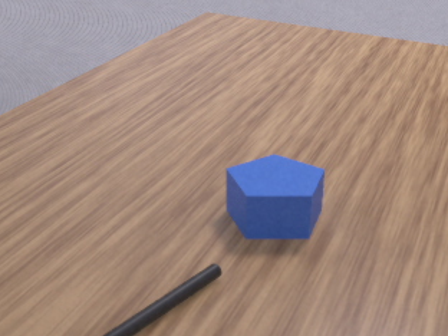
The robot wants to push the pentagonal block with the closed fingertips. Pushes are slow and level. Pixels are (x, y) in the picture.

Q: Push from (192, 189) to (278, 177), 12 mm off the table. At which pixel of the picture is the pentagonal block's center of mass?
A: (276, 197)

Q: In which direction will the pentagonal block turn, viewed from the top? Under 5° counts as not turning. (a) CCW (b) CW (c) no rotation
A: b
